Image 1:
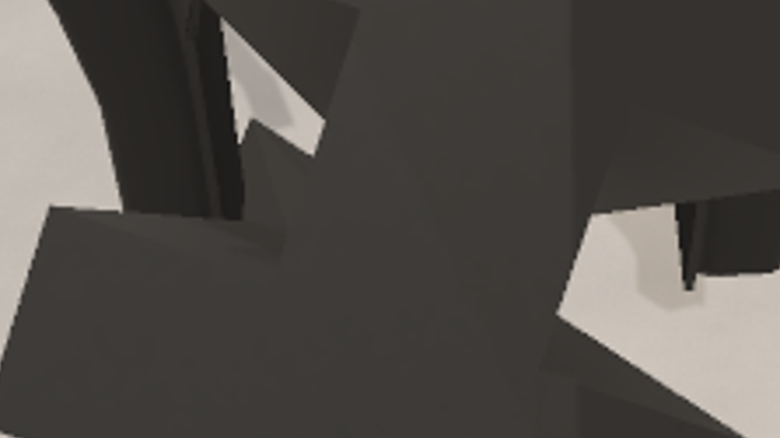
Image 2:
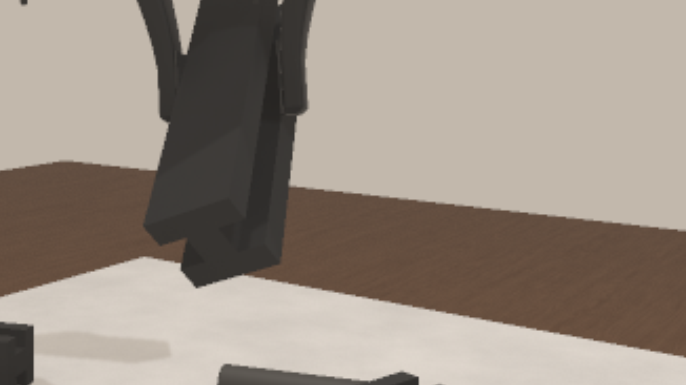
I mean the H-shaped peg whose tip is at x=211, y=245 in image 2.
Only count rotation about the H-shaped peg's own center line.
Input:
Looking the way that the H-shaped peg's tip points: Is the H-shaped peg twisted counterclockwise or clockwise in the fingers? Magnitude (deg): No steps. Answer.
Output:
clockwise, 19 degrees
